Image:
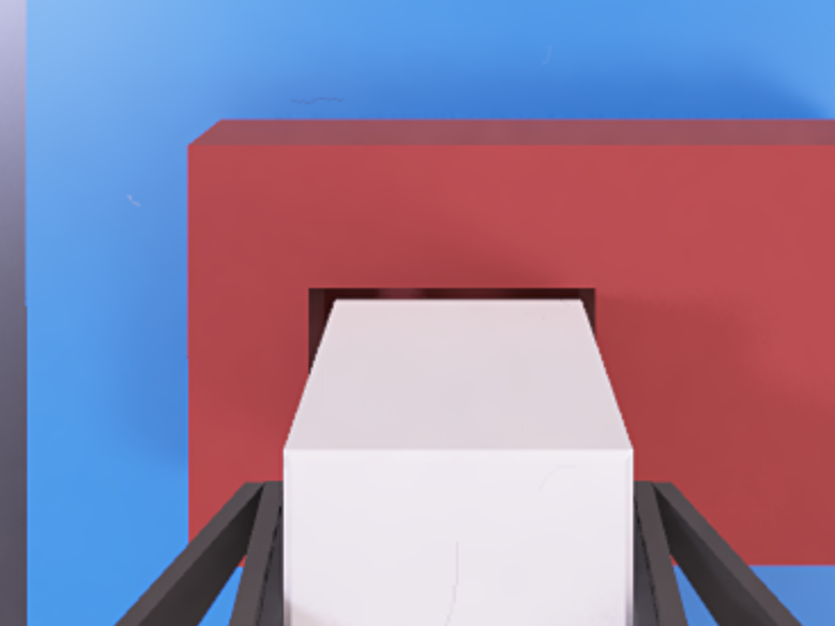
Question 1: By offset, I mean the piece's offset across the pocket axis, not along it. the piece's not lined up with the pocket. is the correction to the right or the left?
to the left

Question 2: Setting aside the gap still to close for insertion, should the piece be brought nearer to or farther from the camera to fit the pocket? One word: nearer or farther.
farther

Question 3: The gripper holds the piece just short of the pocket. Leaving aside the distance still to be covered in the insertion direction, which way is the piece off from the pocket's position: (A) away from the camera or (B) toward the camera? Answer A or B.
B

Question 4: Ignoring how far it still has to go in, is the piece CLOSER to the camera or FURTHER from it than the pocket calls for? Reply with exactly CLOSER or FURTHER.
CLOSER
